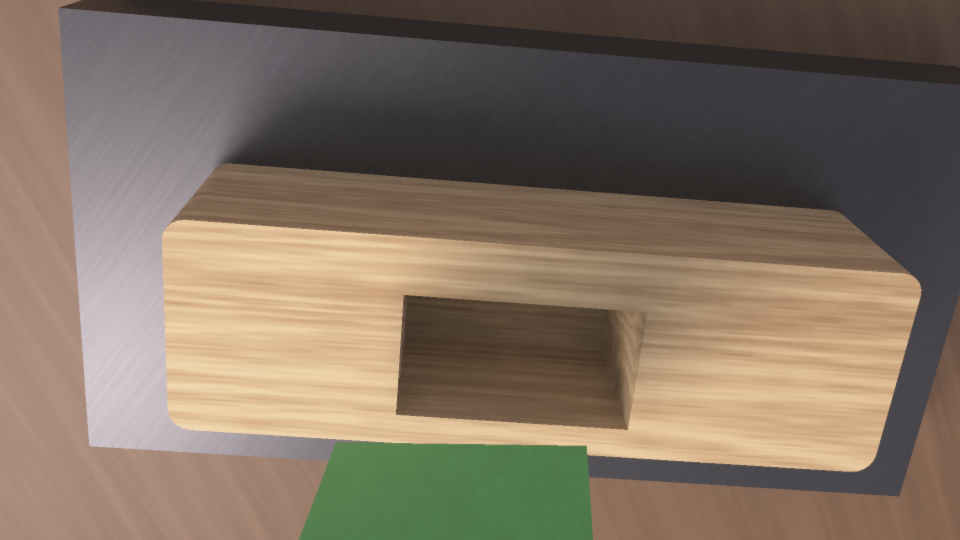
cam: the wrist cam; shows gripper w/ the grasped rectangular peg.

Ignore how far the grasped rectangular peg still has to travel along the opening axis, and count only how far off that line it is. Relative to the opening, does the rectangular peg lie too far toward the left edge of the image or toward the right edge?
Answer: It lies too far toward the left edge.
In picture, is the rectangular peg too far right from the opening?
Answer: No
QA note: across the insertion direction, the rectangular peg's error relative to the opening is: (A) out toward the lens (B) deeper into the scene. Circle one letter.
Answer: B
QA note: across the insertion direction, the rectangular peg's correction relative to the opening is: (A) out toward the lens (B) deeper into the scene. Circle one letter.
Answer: A
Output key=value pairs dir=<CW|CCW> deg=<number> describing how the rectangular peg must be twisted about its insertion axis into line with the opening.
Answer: dir=CW deg=7
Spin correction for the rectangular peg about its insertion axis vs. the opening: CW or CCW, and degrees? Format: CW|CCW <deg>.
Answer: CW 7
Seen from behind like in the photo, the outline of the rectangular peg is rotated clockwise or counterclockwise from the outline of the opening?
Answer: counterclockwise
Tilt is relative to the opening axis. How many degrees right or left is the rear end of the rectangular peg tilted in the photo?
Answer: 5° left.
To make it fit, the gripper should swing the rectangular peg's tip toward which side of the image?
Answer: Left
